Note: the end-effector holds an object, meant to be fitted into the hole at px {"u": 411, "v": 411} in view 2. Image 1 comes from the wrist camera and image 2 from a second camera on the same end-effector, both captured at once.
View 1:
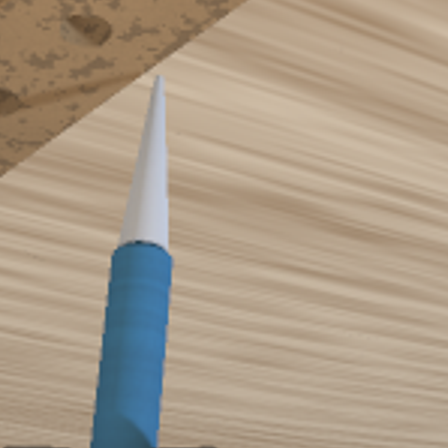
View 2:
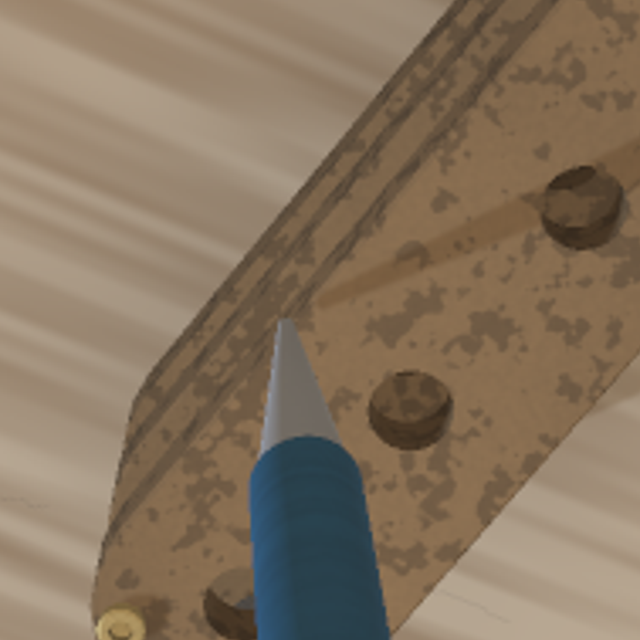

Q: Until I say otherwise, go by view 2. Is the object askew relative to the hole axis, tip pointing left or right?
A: Left
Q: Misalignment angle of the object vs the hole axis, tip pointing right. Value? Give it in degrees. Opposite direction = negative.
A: -4
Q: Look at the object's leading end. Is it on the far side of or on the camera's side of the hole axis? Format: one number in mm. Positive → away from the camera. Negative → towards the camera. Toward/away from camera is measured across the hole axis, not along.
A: -8.8
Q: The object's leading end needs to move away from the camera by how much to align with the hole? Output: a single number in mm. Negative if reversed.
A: 8.8
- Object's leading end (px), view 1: (159, 78)
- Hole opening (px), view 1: (85, 30)
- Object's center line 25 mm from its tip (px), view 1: (144, 230)
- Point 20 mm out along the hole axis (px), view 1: (77, 151)
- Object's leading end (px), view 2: (286, 325)
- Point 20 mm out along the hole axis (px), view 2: (422, 524)
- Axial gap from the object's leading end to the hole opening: 1.7 mm
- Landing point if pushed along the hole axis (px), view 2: (286, 318)
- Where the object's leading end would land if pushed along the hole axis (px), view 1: (159, 69)
